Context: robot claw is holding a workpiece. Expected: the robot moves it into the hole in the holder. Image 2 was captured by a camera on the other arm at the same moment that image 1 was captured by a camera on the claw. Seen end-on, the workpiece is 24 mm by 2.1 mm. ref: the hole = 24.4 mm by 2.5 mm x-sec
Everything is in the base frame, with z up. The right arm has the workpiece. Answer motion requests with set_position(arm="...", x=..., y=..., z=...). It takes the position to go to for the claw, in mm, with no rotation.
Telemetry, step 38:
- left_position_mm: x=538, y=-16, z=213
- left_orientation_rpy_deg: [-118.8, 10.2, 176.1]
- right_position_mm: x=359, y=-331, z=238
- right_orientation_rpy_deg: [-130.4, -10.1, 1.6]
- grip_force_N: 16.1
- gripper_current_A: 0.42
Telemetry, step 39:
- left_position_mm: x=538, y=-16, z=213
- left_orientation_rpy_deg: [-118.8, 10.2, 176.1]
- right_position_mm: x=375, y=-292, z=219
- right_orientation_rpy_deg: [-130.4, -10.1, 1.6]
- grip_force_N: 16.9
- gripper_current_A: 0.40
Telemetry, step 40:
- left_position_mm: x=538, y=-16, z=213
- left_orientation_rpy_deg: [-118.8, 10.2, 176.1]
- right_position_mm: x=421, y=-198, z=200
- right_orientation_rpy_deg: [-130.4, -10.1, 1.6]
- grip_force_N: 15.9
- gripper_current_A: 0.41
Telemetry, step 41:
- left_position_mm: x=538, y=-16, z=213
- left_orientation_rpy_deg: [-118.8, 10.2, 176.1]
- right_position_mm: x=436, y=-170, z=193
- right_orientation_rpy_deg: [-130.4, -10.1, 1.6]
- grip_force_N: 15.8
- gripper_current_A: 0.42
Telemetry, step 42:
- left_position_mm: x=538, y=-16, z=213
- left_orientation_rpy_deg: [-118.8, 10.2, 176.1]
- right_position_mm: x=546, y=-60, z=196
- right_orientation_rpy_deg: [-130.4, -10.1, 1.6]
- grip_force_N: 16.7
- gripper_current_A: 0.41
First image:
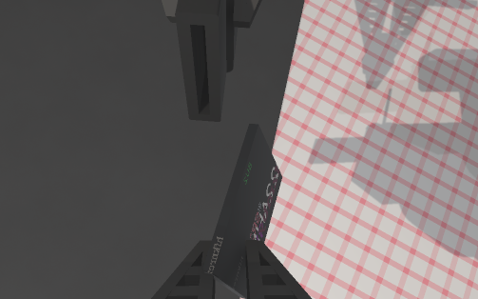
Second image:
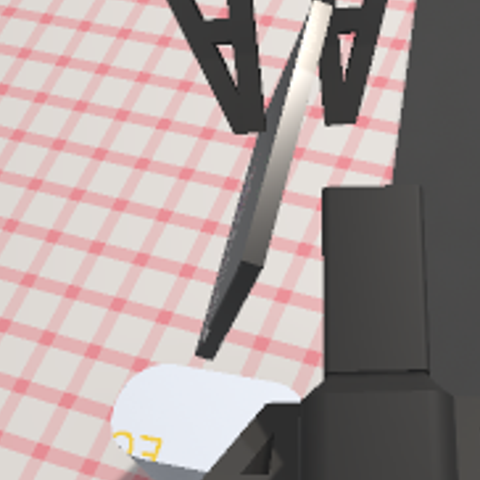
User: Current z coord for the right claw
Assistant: 196 mm
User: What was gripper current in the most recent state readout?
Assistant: 0.41 A
